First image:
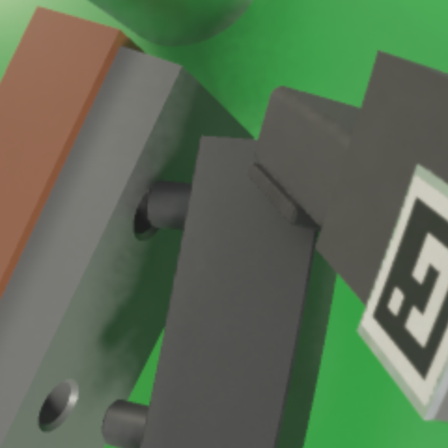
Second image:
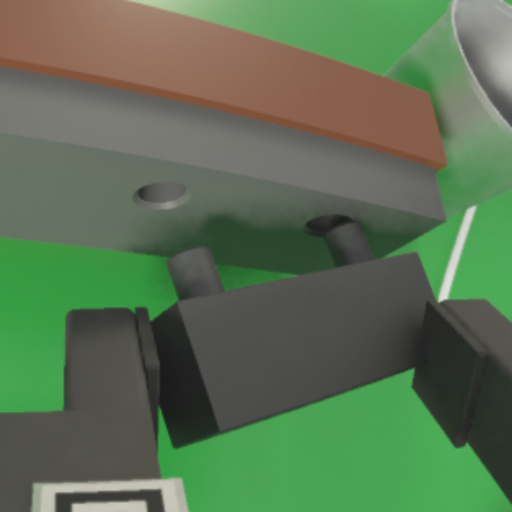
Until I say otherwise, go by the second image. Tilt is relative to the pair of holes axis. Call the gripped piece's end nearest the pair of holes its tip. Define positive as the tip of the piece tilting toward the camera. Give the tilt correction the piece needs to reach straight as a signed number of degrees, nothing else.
-10
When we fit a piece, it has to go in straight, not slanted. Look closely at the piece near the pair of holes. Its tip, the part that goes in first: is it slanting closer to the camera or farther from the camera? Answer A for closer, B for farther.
A
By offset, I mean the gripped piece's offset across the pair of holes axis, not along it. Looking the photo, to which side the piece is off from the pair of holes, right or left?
Right
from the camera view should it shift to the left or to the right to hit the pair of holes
to the left
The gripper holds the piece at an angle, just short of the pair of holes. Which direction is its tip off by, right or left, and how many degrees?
Left, 13 degrees
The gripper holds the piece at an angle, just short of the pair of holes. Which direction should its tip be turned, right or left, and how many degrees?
Right, 13 degrees
